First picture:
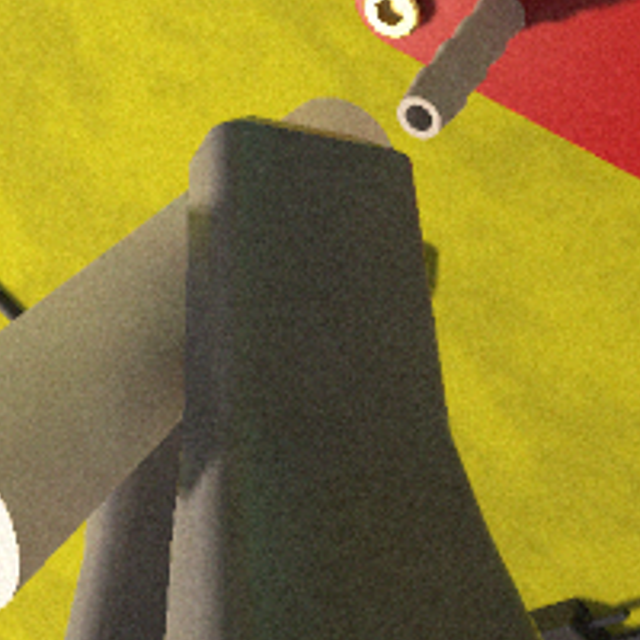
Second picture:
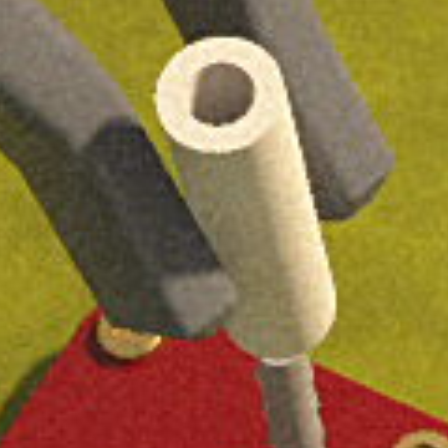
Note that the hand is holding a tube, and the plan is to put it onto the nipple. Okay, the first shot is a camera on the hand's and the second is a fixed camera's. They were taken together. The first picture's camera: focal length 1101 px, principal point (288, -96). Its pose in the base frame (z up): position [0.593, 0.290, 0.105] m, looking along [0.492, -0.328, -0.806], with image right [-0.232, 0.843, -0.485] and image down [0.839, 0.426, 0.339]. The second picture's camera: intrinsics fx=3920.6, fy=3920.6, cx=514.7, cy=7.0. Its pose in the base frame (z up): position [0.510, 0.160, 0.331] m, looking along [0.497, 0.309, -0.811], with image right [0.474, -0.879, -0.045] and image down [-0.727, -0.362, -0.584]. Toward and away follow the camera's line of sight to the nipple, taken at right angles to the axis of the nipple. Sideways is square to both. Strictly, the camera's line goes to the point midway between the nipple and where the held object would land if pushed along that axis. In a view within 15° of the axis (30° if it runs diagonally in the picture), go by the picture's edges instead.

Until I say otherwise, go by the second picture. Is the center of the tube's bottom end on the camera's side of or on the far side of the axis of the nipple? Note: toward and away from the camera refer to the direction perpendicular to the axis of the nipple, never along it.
camera's side
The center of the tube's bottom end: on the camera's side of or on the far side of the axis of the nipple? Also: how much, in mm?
camera's side, 3.2 mm
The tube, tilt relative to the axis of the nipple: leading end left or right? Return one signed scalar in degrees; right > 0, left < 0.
2.3
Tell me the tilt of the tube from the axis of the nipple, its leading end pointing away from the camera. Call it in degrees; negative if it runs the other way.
7.4
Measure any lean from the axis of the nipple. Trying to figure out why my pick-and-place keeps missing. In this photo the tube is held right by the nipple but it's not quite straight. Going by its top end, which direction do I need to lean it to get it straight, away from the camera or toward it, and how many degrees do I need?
Away from the camera, 7.4°
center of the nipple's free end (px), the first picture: (418, 118)
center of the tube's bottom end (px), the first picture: (340, 156)
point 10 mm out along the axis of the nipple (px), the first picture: (369, 180)
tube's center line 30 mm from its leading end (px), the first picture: (91, 377)
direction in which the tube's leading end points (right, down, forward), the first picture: [0.49, -0.21, 0.84]
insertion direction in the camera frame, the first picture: [0.48, -0.34, 0.81]
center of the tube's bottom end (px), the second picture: (279, 307)
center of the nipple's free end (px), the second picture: (279, 346)
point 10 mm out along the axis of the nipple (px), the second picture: (268, 288)
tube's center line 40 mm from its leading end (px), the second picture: (221, 100)
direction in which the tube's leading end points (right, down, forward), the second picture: [0.06, 0.47, 0.88]
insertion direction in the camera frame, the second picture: [0.04, 0.58, 0.81]
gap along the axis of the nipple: 11.7 mm
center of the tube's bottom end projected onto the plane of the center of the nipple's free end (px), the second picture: (291, 376)
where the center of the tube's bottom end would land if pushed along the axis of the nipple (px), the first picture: (400, 85)
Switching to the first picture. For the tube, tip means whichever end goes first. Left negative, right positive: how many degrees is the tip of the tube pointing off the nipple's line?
4.6°
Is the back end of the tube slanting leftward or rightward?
It slants leftward.
